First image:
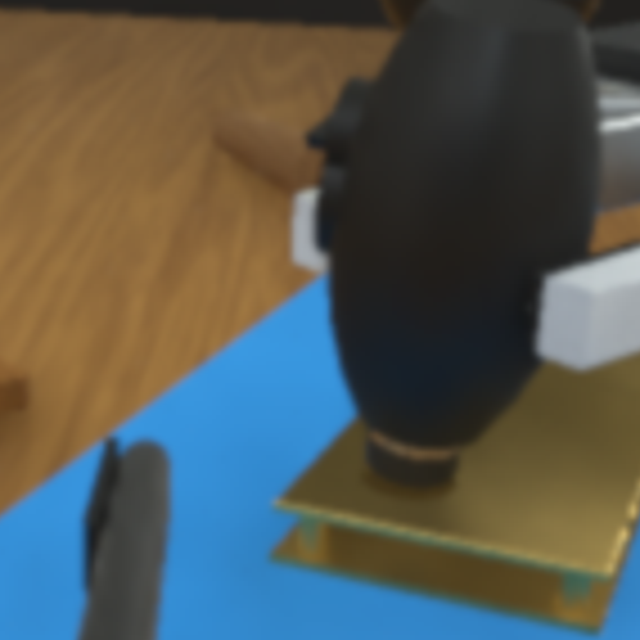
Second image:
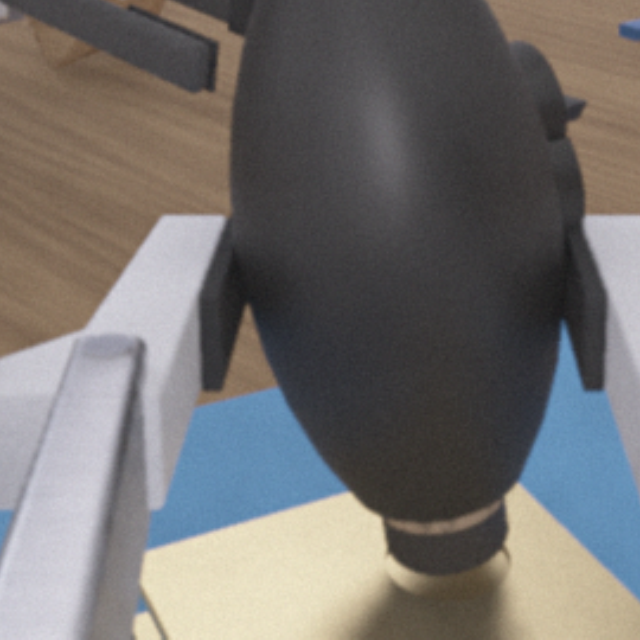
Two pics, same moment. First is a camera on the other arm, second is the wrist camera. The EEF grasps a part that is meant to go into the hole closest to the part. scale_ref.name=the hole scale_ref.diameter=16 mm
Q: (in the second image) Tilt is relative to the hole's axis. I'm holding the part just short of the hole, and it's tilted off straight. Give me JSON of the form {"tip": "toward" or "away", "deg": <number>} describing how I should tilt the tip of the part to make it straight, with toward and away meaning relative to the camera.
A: {"tip": "away", "deg": 3}
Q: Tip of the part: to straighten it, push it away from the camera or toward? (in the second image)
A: Away
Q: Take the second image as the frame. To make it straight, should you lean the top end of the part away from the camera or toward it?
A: toward
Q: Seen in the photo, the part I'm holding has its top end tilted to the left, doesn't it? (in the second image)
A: Yes
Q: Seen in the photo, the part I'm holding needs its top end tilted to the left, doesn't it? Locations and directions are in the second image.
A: No
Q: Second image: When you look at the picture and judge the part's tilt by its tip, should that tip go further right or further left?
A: The tip should go further left.
